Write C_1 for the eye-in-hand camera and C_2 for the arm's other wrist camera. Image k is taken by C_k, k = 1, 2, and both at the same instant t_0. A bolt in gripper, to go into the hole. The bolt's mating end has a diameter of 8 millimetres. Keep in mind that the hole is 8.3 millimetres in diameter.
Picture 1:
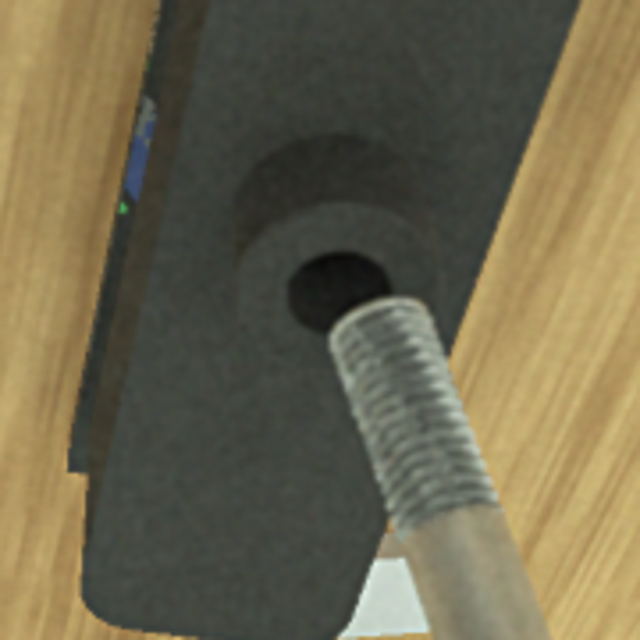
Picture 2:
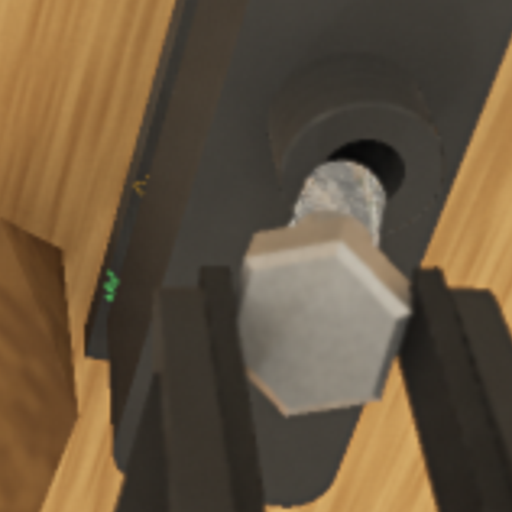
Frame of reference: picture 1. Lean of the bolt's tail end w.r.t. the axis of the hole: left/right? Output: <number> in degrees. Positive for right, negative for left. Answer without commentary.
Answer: 11
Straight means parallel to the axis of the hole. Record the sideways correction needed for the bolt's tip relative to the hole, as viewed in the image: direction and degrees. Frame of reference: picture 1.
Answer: Right, 11°
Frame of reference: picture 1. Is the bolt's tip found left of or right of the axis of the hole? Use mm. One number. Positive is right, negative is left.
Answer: 2.7
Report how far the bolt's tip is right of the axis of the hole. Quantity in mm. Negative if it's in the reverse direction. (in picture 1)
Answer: 2.7
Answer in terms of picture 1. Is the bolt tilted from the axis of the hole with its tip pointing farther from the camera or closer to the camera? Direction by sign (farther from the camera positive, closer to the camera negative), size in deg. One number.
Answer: -21
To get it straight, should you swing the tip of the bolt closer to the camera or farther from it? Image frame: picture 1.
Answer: farther
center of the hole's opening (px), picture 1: (339, 294)
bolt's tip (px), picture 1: (378, 325)
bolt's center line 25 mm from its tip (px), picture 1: (484, 618)
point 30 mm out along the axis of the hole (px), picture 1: (369, 568)
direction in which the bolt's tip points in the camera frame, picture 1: [-0.25, -0.83, 0.49]
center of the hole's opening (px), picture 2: (363, 174)
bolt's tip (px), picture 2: (342, 198)
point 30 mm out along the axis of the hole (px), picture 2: (426, 378)
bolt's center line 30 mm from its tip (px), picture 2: (320, 296)
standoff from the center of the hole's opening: 4.2 mm
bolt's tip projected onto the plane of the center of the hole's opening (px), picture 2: (335, 174)
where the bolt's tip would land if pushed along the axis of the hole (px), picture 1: (373, 293)
